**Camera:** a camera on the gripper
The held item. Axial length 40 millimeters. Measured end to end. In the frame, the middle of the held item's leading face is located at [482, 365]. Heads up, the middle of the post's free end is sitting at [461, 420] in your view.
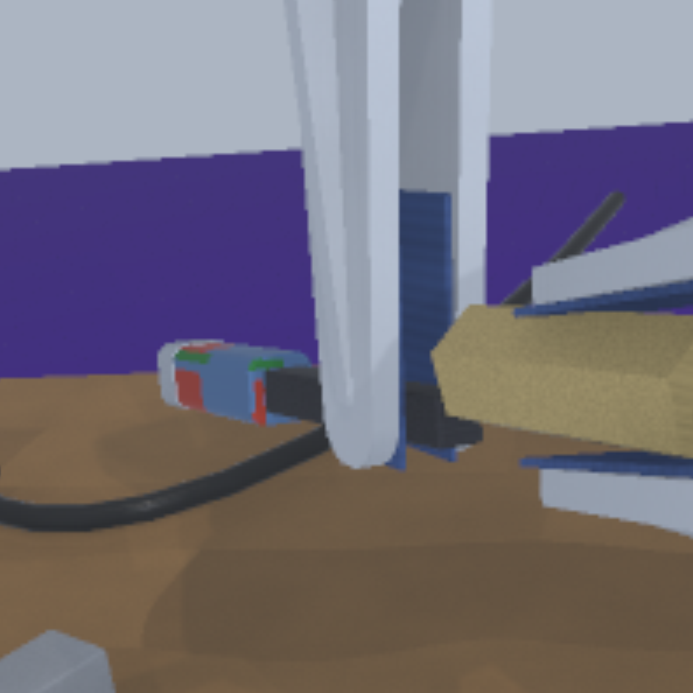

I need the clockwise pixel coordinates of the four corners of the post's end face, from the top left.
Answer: [440, 400], [478, 394], [481, 439], [443, 446]
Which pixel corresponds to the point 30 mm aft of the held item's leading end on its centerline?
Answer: [656, 385]
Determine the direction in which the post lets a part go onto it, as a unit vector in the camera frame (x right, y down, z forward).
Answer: [-0.53, -0.09, 0.84]
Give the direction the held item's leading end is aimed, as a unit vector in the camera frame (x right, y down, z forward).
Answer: [-0.53, -0.09, 0.84]
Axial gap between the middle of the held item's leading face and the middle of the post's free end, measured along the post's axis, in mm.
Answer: 6.8 mm
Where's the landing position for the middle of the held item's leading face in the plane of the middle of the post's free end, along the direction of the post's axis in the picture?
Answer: [450, 362]
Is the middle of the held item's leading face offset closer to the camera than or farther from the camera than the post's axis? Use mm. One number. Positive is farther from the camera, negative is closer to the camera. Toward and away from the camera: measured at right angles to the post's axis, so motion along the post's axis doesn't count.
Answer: -2.6
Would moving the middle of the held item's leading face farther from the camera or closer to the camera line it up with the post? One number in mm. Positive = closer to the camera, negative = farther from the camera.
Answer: -2.6
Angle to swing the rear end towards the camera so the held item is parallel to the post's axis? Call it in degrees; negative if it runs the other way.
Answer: 0
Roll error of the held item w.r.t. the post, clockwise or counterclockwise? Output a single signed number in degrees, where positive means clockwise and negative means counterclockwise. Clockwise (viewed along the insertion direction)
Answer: 18
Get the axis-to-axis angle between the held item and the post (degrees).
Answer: 0°
